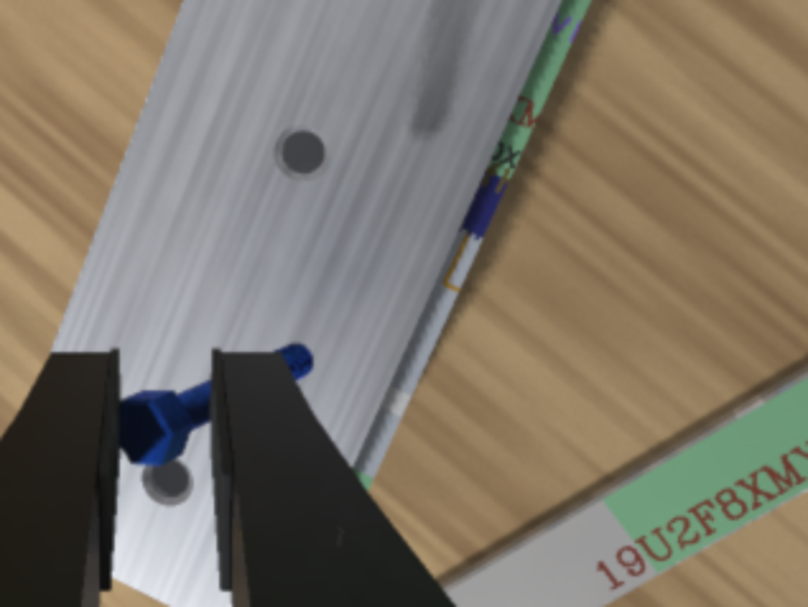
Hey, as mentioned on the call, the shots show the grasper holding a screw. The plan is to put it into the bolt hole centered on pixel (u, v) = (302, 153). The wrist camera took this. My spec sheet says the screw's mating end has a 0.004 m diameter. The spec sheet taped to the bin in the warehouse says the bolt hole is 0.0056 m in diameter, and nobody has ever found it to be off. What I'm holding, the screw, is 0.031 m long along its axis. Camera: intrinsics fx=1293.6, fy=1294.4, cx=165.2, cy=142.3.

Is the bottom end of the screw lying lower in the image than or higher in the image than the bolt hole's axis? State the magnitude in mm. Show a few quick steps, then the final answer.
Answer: Tip at (299, 359), bolt hole at (302, 153)
Gap along the axis ≈ 20.4 mm
Pushed straight in, it lands at (324, 312)
Its miss has a component of 157.7 px down in the image
Scale that way ≈ 7.73 px/mm
Offset = 157.7 / 7.73 = 20.4 mm
Answer: 20.4 mm lower
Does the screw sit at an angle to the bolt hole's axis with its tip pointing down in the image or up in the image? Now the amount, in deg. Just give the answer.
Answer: 2° down
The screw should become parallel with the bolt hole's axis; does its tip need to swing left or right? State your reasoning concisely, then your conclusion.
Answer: Tip at (299, 359)
30 mm back along its center line: (144, 431)
If it were straight, that would be at (247, 457)
The difference has a component of 108.5 px left
At about 10.61 px/mm, that's 108.5 / 10.61 = 10.2 mm
Its tail end leans asin(10.2 / 30) = 20° that way, so its tip points right
Answer: left
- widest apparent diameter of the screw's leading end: 36 px
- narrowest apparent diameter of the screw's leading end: 30 px
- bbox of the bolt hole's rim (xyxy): [280, 131, 324, 175]
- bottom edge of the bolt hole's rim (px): (302, 175)
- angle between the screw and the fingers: 36°
